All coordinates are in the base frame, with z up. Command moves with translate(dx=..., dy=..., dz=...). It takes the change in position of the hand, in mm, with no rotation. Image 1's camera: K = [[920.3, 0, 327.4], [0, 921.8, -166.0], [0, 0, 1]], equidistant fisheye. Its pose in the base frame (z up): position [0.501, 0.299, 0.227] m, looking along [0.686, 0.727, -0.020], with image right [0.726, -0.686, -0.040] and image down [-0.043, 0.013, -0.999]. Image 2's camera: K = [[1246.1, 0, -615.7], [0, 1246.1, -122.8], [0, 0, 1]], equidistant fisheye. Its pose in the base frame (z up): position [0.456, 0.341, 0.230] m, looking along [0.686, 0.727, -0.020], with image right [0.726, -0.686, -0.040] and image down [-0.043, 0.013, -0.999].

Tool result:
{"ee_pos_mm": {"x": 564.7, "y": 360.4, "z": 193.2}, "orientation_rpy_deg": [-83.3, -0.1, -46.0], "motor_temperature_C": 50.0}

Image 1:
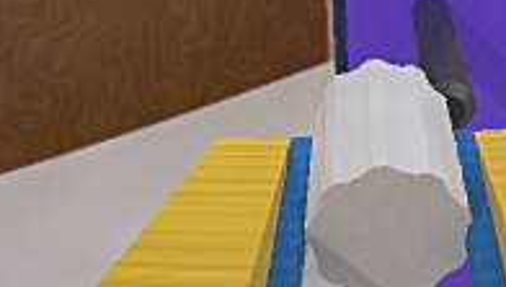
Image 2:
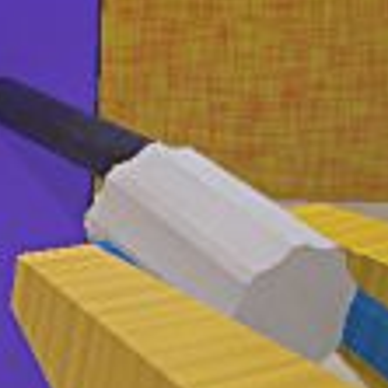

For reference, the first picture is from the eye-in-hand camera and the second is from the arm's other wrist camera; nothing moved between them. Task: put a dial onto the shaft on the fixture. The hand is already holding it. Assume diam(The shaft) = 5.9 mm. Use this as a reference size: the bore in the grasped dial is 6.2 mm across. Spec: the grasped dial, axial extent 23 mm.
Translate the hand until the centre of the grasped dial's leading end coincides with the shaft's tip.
translate(dx=5.7, dy=-4.6, dz=0.3)

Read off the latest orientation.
[-83.3, -0.1, -46.0]
